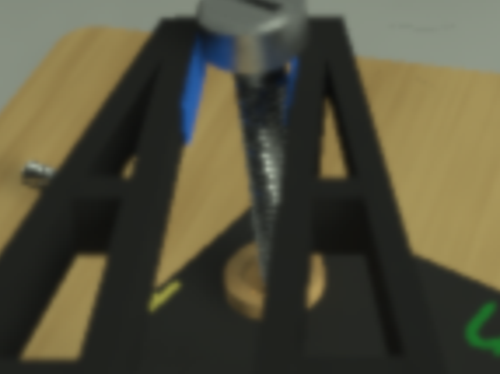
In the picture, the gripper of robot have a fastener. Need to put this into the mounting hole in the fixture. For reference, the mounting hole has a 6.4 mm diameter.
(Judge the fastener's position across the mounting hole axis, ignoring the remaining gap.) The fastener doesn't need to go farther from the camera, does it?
Yes, it does.
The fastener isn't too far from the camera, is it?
No, it isn't.
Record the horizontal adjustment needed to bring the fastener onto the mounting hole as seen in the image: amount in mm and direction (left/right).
1.5 mm left
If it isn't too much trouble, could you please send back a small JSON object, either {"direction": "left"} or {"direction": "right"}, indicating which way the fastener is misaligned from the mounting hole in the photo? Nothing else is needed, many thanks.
{"direction": "right"}
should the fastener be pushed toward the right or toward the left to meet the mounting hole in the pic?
toward the left
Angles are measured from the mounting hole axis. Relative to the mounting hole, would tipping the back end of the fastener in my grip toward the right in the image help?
Yes
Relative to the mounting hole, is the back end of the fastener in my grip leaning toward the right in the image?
No
